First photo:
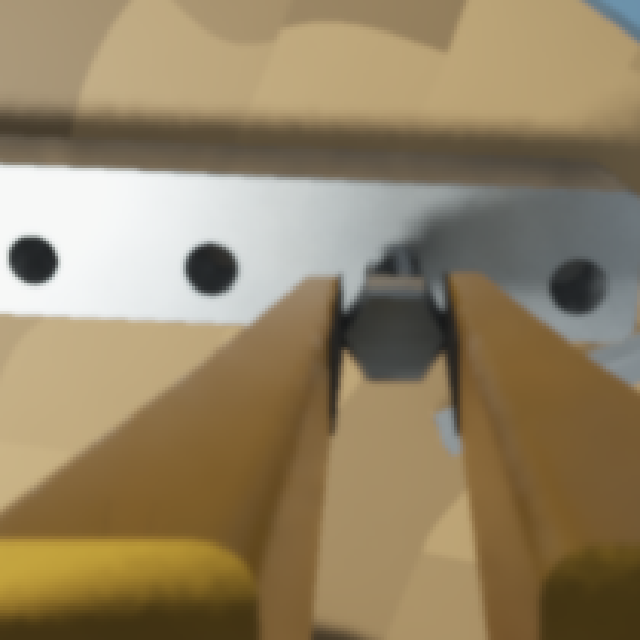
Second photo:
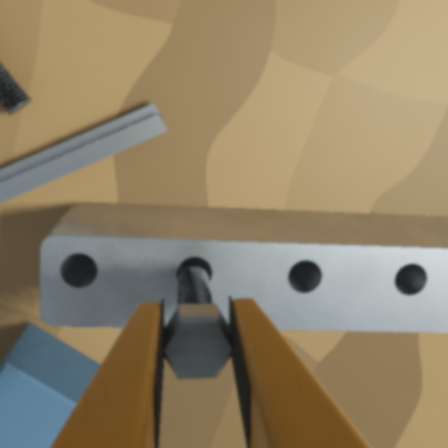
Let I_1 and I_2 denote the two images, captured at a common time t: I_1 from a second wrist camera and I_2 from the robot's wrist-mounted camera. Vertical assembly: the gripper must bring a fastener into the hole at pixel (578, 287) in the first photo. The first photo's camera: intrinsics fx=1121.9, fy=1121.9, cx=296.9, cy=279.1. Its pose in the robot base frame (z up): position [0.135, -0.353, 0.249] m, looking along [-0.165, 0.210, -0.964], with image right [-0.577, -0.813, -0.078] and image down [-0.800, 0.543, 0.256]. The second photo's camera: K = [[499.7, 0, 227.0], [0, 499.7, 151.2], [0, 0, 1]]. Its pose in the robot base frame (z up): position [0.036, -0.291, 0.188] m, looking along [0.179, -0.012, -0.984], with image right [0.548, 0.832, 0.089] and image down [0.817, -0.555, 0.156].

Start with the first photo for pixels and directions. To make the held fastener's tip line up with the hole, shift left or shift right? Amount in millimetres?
right, 31.7 mm
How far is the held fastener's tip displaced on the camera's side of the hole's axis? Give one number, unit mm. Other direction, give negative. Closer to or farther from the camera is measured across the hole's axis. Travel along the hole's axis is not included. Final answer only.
15.0
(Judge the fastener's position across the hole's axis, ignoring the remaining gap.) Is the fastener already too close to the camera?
Yes
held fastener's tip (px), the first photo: (394, 267)
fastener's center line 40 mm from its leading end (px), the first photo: (394, 335)
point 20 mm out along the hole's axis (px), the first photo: (597, 317)
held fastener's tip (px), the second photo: (193, 280)
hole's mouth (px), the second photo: (78, 270)
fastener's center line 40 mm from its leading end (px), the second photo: (198, 347)
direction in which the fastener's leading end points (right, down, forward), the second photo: [-0.10, -0.13, 0.99]
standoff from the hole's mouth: 0.3 mm
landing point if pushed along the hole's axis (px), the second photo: (193, 280)
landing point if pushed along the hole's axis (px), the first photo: (394, 266)
